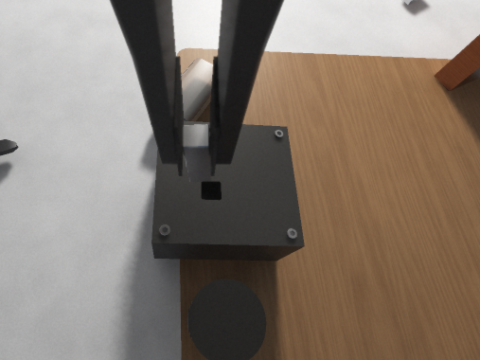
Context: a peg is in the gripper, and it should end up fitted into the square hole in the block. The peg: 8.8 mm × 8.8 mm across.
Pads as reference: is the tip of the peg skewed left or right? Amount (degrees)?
Right, 4°
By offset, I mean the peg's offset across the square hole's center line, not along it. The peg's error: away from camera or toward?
Toward the camera.
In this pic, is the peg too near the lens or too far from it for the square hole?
Too near
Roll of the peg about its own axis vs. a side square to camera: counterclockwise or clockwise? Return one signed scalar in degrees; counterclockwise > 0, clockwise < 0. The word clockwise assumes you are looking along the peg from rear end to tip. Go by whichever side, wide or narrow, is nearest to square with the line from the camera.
-6
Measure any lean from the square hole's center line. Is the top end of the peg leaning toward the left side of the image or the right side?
Left side
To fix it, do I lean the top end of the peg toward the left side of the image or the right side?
Right side
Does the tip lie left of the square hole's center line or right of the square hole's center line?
Left
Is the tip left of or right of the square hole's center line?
Left
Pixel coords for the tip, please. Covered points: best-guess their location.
(200, 172)
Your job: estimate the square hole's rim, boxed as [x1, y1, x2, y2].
[201, 180, 221, 200]
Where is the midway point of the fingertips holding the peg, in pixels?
(196, 144)
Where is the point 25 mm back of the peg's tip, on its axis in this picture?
(195, 137)
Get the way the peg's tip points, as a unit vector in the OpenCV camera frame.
[0.07, 0.44, 0.90]
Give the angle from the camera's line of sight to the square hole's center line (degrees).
24°
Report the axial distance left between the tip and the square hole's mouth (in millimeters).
25.4 mm
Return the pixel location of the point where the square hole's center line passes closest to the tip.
(219, 166)
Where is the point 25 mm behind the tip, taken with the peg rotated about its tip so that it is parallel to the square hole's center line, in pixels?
(208, 138)
